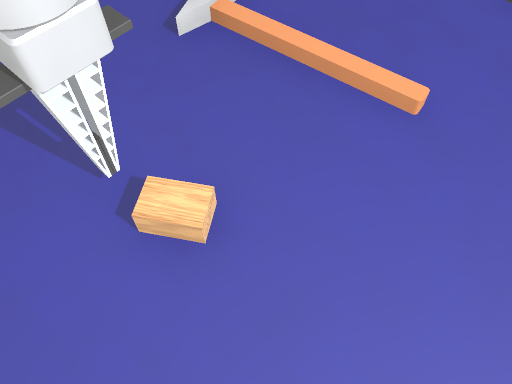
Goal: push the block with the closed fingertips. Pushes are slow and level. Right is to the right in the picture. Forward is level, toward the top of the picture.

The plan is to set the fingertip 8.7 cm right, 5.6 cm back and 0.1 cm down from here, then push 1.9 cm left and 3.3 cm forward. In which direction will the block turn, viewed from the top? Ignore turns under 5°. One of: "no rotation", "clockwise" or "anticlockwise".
anticlockwise
